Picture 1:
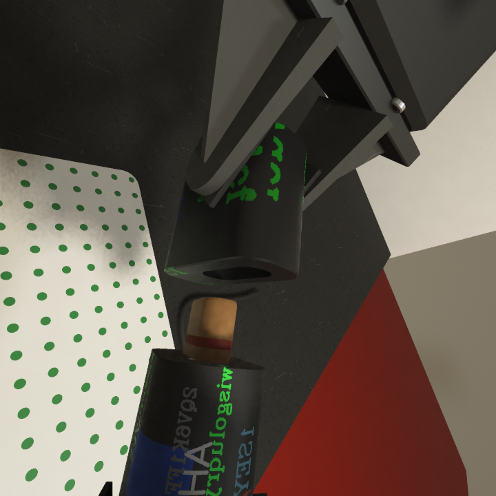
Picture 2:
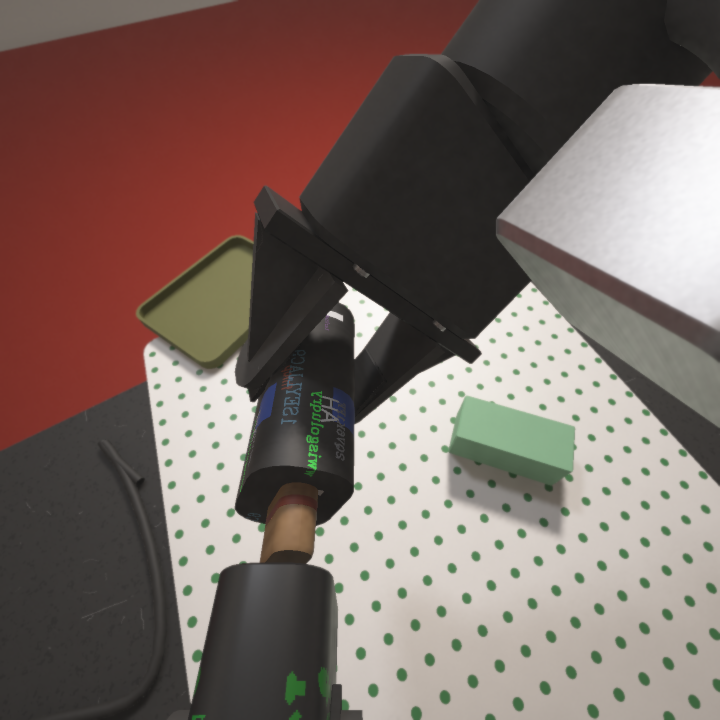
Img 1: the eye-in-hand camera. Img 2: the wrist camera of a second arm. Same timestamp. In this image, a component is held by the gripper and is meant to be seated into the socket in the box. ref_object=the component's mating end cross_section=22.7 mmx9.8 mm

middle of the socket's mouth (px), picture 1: (234, 274)
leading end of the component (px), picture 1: (213, 301)
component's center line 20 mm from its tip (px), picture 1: (201, 375)
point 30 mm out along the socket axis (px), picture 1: (217, 395)
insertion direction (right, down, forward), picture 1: [0.13, -0.94, 0.32]
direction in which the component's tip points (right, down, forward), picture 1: [0.13, -0.94, 0.32]
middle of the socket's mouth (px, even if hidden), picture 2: (282, 587)
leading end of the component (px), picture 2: (284, 564)
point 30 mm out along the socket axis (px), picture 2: (297, 458)
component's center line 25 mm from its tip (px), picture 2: (295, 468)
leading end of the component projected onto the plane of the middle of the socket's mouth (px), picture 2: (280, 599)
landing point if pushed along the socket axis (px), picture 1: (217, 278)
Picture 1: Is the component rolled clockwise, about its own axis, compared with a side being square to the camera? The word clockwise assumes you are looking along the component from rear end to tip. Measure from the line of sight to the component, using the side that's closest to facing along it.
yes
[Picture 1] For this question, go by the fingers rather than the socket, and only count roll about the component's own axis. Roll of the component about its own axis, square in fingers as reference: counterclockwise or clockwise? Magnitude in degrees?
21° clockwise
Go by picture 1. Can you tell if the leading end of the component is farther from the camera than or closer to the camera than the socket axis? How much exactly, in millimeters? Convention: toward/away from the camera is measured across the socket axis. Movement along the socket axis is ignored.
8.7 mm farther
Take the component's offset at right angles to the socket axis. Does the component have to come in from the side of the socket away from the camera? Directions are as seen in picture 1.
Yes
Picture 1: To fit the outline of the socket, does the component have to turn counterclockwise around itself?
no
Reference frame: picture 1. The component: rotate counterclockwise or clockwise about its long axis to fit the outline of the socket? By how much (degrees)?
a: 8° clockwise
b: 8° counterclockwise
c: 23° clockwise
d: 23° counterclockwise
c
